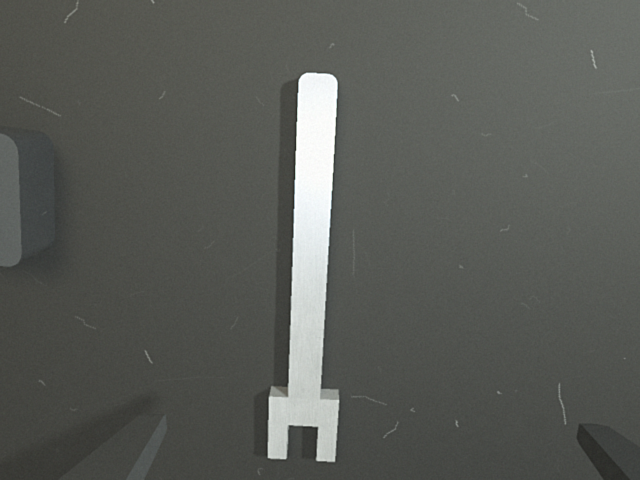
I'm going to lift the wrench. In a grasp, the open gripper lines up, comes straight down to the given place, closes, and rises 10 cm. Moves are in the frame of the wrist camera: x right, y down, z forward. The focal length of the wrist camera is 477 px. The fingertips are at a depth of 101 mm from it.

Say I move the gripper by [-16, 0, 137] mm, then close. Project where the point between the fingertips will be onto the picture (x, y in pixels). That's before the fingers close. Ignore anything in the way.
[309, 318]

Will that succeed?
Yes.

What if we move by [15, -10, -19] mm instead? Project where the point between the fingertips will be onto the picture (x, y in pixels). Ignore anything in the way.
[472, 413]

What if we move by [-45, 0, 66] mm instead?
[221, 352]

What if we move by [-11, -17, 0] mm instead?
[317, 347]
